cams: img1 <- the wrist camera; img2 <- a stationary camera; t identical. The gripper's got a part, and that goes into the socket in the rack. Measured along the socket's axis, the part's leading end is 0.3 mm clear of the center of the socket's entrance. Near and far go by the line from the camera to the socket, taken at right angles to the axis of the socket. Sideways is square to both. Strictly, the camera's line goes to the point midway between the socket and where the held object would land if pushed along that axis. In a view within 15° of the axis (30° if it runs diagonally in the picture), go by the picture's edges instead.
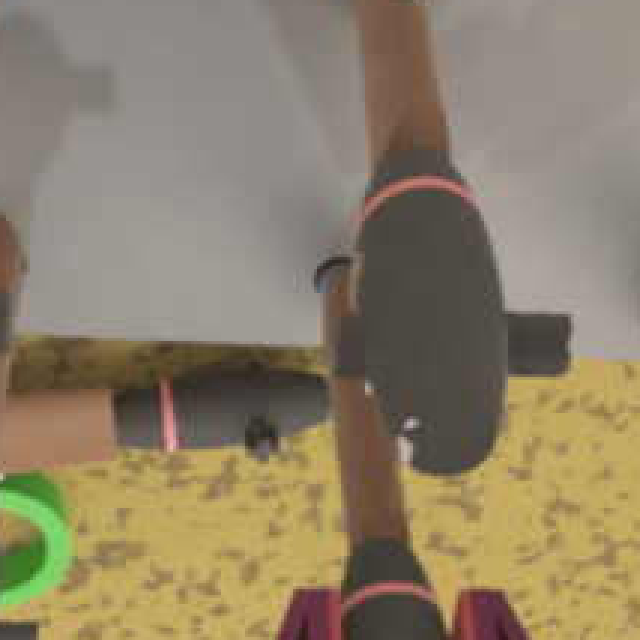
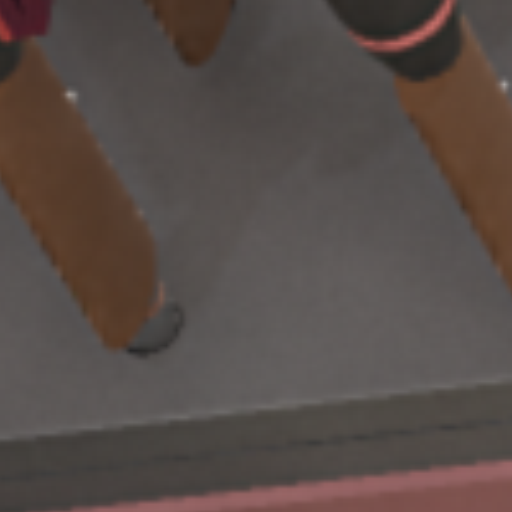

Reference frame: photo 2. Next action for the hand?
It's lined up and straight, so slide it straight in.
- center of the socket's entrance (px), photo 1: [340, 279]
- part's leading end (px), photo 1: [342, 281]
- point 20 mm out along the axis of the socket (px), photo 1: [347, 374]
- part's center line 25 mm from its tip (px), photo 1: [359, 404]
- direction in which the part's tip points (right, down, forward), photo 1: [-0.03, -0.78, 0.63]
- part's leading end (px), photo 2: [151, 326]
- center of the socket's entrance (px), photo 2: [150, 326]
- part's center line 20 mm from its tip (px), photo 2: [89, 226]
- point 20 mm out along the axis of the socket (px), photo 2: [81, 226]
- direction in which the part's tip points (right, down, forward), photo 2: [0.16, 0.64, 0.75]
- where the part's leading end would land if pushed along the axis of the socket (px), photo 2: [152, 328]
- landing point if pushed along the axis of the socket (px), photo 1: [342, 280]

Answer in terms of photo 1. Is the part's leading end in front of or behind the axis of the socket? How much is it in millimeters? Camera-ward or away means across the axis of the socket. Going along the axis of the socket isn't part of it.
0 mm
